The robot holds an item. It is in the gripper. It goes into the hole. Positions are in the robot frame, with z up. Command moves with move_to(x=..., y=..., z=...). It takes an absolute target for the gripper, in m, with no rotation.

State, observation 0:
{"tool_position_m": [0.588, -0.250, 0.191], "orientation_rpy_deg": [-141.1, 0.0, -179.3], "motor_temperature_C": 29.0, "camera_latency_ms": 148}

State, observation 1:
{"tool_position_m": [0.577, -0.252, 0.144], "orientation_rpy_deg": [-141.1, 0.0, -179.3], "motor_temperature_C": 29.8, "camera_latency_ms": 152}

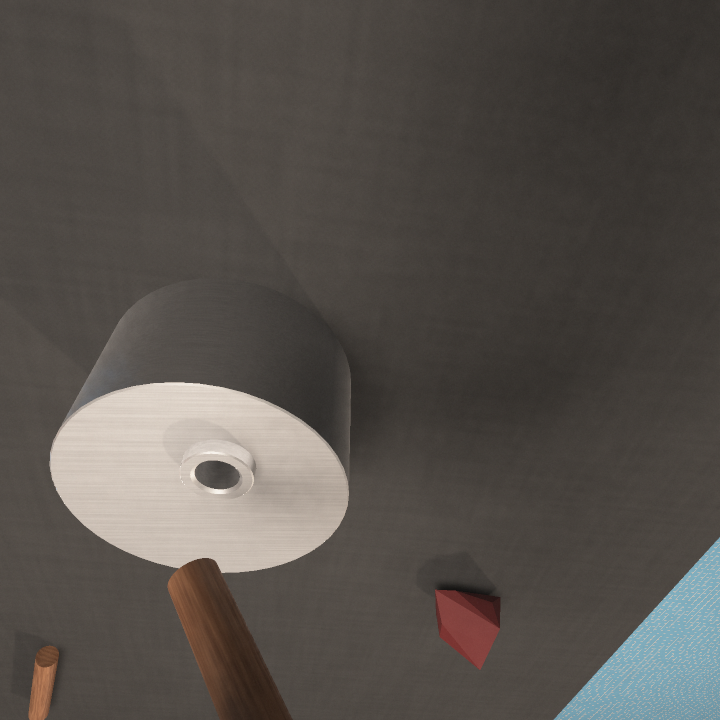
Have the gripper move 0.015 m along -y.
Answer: move_to(x=0.577, y=-0.267, z=0.144)
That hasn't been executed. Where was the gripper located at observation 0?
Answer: [0.588, -0.250, 0.191]
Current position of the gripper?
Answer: [0.577, -0.252, 0.144]
